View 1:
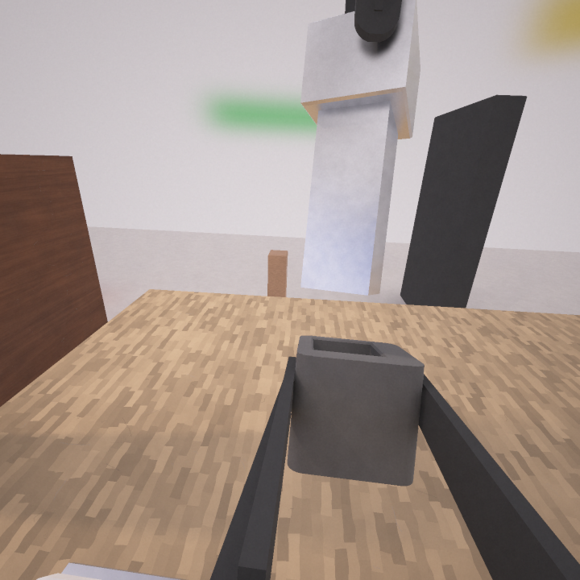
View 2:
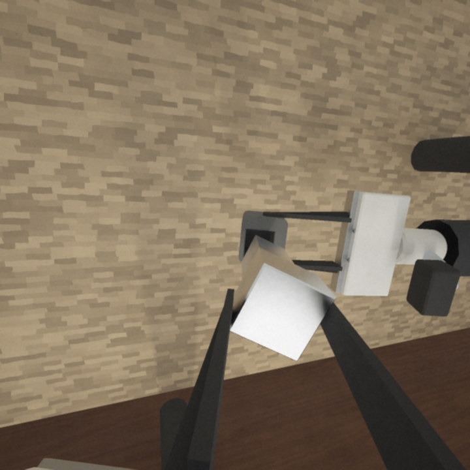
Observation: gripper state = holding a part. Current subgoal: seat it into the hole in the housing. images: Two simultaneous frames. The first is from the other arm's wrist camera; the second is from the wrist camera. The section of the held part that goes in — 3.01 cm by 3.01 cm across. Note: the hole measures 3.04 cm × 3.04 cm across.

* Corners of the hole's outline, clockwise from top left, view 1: (313, 337), (370, 342), (384, 356), (313, 349)
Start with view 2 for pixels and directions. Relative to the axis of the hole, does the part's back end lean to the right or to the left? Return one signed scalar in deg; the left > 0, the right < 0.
-2
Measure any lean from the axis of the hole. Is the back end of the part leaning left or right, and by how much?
Right, 2°
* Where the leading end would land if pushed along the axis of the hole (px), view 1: (337, 346)
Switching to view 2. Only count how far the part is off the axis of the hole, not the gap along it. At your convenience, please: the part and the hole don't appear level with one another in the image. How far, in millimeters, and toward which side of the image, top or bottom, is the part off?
Toward the bottom, 4.2 mm
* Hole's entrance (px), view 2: (258, 244)
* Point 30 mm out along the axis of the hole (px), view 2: (260, 252)
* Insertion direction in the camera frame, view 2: [0.05, -0.21, 0.98]
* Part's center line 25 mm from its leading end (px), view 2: (265, 263)
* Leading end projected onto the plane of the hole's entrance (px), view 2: (261, 248)
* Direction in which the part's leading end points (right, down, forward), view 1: [-0.10, 0.99, 0.06]
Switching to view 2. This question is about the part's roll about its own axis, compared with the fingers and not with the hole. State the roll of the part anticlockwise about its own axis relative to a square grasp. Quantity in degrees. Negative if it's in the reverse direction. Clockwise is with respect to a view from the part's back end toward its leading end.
-21
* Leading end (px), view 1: (342, 290)
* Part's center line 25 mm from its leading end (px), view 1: (347, 237)
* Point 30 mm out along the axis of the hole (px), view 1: (350, 284)
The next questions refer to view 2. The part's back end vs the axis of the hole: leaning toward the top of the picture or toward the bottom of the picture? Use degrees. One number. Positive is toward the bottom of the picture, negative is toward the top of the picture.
-1
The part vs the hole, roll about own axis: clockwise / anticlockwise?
Clockwise
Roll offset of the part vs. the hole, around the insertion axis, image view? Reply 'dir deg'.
cw 21
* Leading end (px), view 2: (262, 255)
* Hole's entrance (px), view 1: (344, 345)
